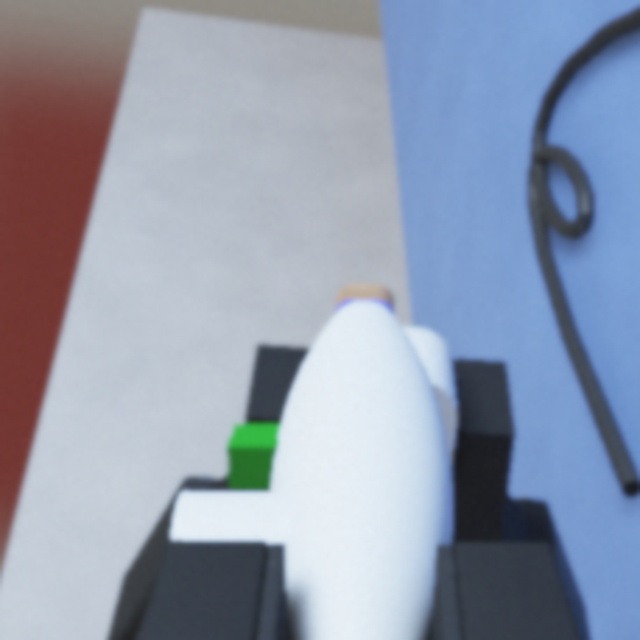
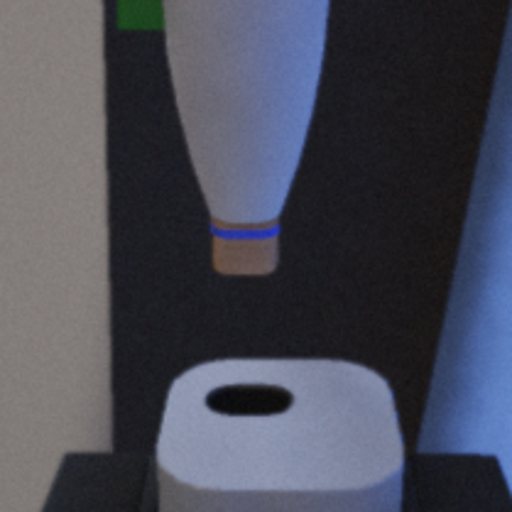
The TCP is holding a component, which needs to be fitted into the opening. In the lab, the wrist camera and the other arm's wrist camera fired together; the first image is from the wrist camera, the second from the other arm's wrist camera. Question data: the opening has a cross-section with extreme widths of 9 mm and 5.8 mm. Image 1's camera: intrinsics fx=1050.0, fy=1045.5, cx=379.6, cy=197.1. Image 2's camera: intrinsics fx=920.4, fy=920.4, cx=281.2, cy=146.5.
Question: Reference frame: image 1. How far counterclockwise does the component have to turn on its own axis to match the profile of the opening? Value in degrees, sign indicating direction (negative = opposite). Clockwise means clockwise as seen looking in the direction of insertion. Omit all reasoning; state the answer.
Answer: -3.7
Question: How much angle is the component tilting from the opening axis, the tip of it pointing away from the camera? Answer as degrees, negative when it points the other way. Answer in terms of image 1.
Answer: -0.6
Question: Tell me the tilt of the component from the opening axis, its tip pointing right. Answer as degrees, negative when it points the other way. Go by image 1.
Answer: -0.4
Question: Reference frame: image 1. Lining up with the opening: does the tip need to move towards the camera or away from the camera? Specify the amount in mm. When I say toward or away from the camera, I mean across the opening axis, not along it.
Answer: away, 26.3 mm
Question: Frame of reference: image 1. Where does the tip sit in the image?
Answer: (365, 298)
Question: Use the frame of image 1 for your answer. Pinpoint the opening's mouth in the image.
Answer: (362, 422)
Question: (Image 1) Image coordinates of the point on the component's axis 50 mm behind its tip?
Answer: (361, 539)
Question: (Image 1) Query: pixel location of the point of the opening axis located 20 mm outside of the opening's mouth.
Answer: (359, 506)
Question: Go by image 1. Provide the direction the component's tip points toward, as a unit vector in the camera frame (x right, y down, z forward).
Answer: [0.00, -0.43, 0.90]
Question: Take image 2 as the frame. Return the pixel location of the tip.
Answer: (245, 266)
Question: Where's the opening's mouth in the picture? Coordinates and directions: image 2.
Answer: (249, 399)
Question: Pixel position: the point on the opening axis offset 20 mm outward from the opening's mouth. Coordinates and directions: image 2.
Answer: (248, 225)
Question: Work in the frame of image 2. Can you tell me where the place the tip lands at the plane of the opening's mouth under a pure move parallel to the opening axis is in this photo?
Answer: (245, 297)
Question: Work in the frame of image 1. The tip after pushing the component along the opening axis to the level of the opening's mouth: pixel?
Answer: (365, 283)
